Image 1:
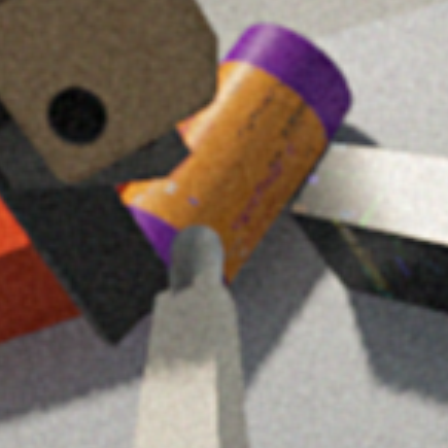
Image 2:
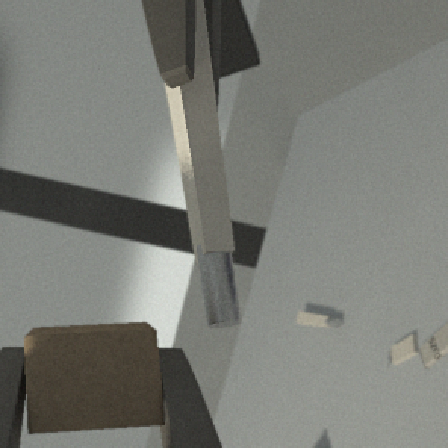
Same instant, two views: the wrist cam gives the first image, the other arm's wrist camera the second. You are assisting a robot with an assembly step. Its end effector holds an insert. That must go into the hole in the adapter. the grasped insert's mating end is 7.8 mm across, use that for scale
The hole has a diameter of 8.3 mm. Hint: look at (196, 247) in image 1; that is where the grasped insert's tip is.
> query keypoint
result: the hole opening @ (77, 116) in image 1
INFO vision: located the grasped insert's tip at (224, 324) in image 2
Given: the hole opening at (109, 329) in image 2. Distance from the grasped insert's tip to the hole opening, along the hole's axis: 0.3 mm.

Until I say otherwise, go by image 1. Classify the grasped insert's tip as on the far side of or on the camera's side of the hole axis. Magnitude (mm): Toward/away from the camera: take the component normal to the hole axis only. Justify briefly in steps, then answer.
Image 1: leading end at (196, 247), hole at (77, 116)
Image 2: leading end at (224, 324), hole at (109, 329)
Let g be the gap along the axis, d the offset away from image 1's camera, and s the offset to the right in image 1
s ≈ 20.7 mm
In image 1 it looks 13.6 mm out along the axis: 0.41 g + 0.9 d - 0.14 s = 13.6
In image 2 it looks -0.9 mm out along the axis: 0.99 g + 0.09 d - 0.14 s = -0.9
Solving: g = 0.4 mm, d = 18.2 mm
Final answer: far side, 18.2 mm

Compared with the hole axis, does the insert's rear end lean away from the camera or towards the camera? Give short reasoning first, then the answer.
If it were straight, the insert would be seen about 29° from end-on
It's seen about 27° from end-on
Its rear end leans 29 - 27 = 2° towards the camera, so its leading end points away from the camera
Final answer: towards

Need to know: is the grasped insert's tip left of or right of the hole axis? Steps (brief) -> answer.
Leading end at (196, 247), hole at (77, 116)
Gap along the axis ≈ 0.3 mm
Pushed straight in, it lands at (196, 246)
Its miss has a component of 137.2 px right
Scale that way ≈ 6.62 px/mm
Offset = 137.2 / 6.62 = 20.7 mm
Final answer: right

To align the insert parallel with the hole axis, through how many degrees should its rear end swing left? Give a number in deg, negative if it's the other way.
1
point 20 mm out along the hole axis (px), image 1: (60, 178)
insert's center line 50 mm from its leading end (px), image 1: (192, 439)
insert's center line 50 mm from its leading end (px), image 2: (195, 130)
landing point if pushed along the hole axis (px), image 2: (224, 326)
